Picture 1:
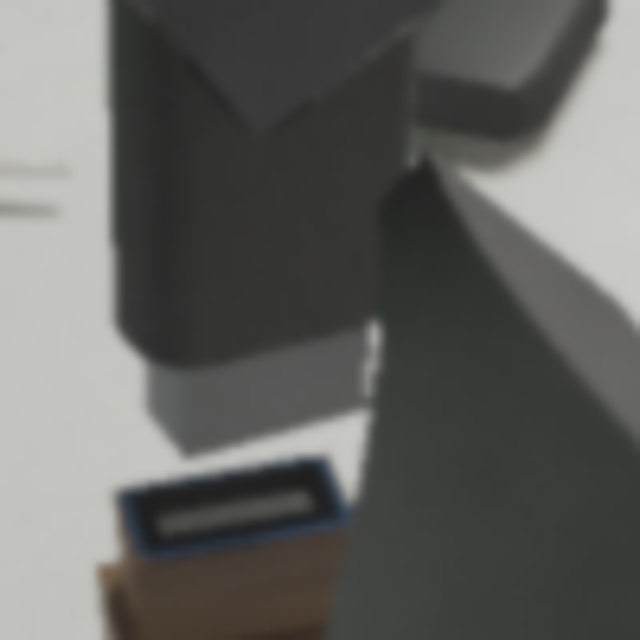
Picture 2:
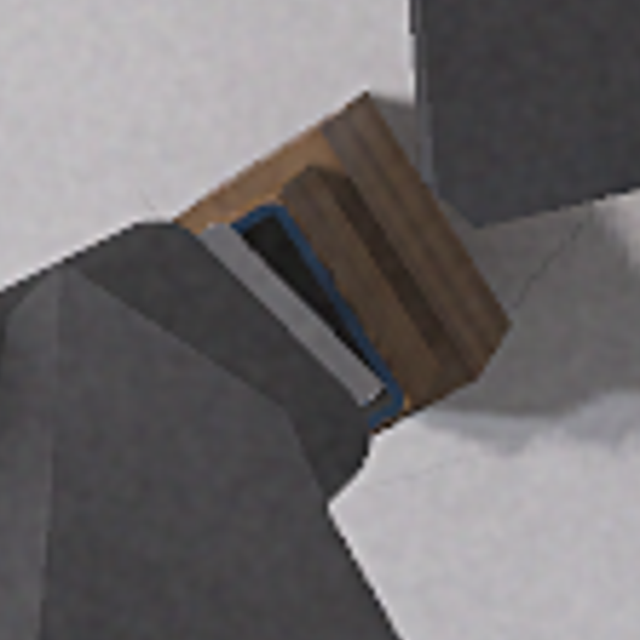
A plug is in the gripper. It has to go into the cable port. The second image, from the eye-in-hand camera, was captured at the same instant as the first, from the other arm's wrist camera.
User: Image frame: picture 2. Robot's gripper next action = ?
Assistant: Swing the plug's back end 4 deg to the right, pivoting on its tip. Roll it 14 deg clockwise, as seen from its back end. Shift the plug 1.3 mm to the left and 2.9 mm toward the bottom of the picture. Then guide it straight in.
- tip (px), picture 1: (255, 413)
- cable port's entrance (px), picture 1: (234, 505)
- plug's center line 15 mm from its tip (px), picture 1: (259, 253)
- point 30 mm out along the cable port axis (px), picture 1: (218, 207)
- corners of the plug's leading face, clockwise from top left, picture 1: (143, 413), (321, 366), (367, 413), (185, 464)
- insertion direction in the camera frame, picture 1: [0.07, 0.71, 0.70]
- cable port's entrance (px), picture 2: (289, 333)
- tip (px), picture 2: (268, 338)
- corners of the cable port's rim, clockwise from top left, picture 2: (184, 266), (274, 211), (395, 401), (303, 452)
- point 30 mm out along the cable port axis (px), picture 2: (177, 450)
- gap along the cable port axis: 11.6 mm
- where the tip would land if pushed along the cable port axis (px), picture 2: (306, 298)
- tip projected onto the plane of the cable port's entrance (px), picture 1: (260, 522)

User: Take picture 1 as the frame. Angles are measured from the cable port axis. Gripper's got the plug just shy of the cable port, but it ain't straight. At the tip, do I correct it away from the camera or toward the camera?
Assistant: Away

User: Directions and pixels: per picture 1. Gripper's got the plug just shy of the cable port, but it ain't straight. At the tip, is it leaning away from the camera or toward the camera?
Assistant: Toward

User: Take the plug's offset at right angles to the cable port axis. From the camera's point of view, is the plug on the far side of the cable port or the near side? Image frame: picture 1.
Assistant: The near side

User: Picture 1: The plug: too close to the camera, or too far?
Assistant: Too close
